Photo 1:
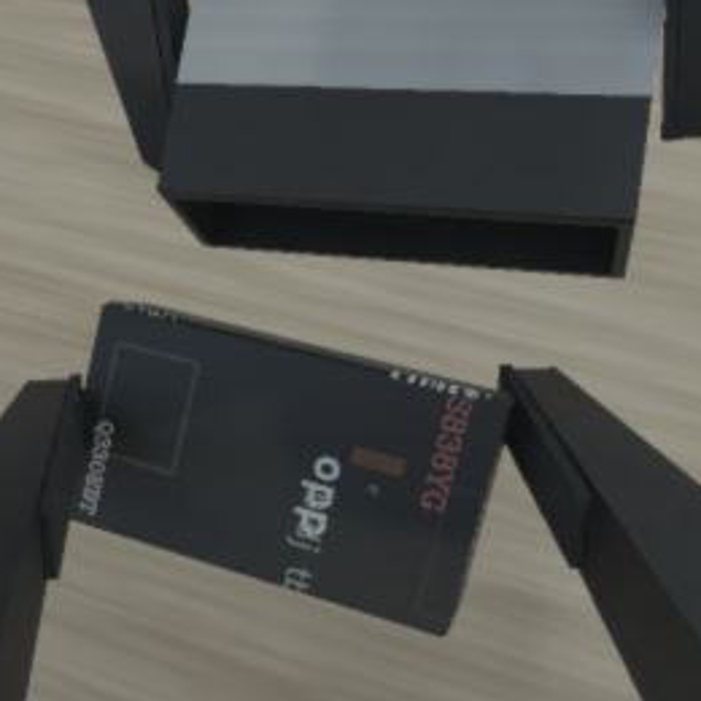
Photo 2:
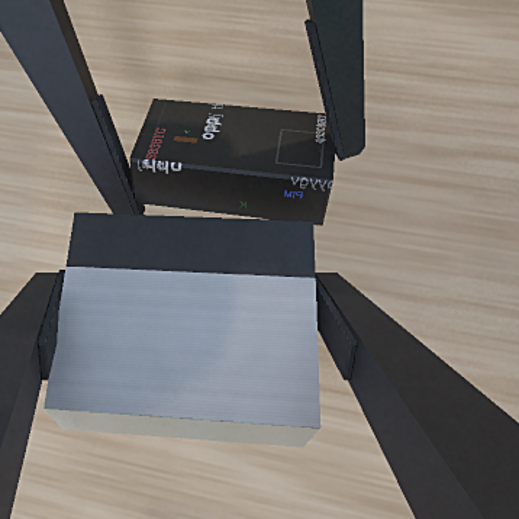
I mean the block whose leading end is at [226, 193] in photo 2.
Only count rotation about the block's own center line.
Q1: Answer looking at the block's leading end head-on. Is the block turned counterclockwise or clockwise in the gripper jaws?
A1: Clockwise
